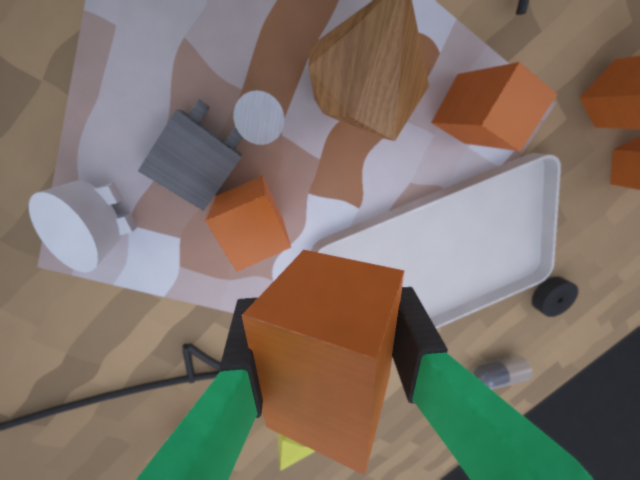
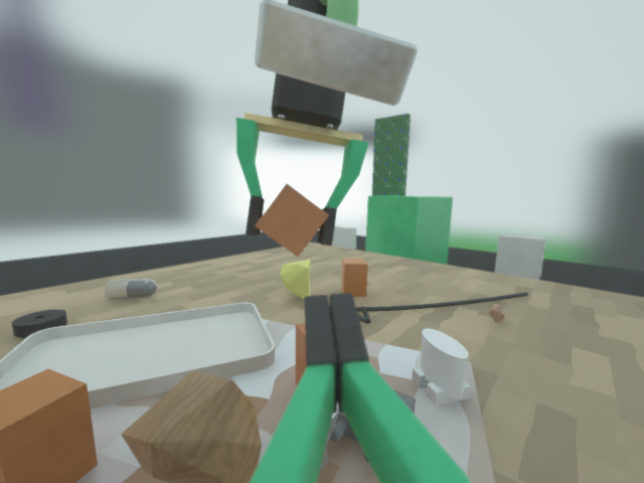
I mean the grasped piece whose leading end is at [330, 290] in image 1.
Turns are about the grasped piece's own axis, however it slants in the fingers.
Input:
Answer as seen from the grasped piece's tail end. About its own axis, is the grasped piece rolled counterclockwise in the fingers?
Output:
yes
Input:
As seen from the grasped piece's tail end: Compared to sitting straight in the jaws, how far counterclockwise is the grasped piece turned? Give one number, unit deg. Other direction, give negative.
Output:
28
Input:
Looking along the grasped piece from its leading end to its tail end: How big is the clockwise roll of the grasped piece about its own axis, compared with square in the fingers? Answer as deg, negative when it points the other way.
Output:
28
